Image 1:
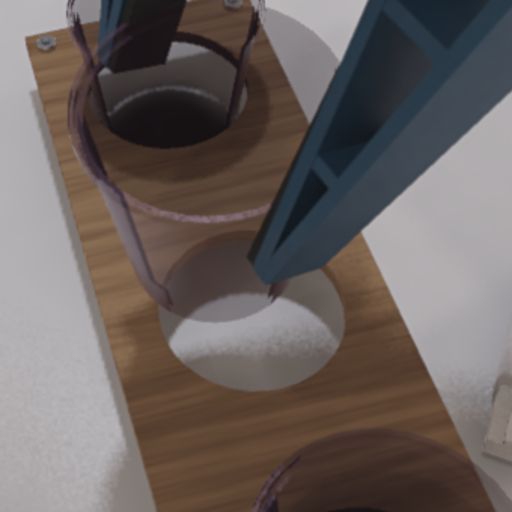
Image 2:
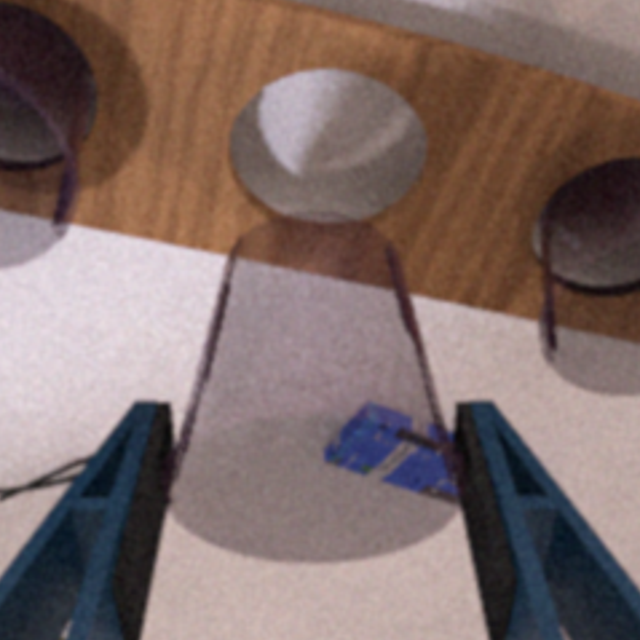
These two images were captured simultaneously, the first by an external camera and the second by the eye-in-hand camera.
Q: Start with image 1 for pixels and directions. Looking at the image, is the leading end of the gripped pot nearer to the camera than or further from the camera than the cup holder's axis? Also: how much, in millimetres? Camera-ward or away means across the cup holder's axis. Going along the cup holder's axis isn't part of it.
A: nearer, 3.5 mm
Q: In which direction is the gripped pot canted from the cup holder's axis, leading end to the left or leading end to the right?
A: right
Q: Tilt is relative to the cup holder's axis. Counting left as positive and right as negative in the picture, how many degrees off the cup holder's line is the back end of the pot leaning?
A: 2°
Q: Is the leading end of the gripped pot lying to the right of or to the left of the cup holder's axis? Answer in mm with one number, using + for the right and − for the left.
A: -8.9
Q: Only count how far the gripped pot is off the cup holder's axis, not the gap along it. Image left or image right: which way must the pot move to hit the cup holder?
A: Image right
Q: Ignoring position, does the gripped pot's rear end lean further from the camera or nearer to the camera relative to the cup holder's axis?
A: nearer
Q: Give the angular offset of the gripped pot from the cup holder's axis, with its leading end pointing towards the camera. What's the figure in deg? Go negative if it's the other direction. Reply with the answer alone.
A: -4
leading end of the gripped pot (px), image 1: [214, 248]
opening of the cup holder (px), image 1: [251, 306]
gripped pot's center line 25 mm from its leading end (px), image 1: [211, 182]
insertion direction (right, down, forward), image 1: [0.07, 0.63, 0.78]
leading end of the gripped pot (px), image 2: [313, 277]
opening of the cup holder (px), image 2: [327, 157]
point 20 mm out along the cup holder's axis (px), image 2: [325, 214]
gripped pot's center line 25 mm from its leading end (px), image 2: [313, 377]
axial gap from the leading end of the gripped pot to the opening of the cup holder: 28.5 mm
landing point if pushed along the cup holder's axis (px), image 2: [317, 191]
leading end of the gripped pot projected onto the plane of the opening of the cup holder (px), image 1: [212, 317]
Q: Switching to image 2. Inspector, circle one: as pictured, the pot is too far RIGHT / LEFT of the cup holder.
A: Left
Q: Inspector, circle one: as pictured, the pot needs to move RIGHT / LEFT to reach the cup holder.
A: Right
